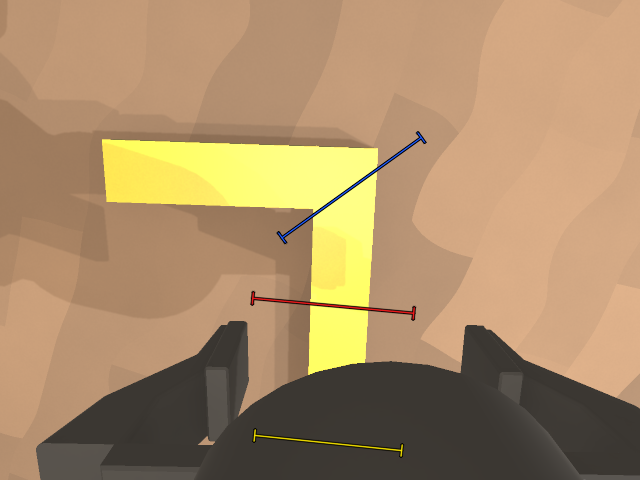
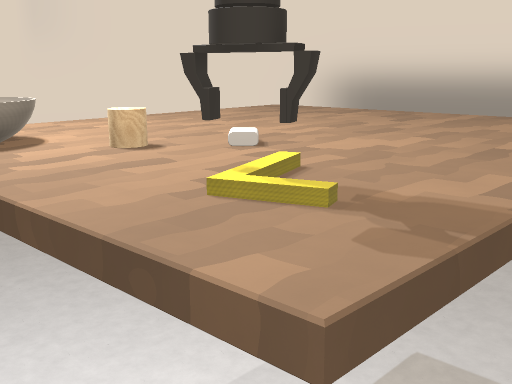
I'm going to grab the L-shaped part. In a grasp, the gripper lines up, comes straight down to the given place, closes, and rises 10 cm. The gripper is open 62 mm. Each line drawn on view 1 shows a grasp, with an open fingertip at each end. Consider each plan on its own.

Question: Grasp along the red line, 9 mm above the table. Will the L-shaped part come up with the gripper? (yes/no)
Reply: yes

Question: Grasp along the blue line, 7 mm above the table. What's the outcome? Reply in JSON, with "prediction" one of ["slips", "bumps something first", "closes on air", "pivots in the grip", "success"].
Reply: {"prediction": "success"}
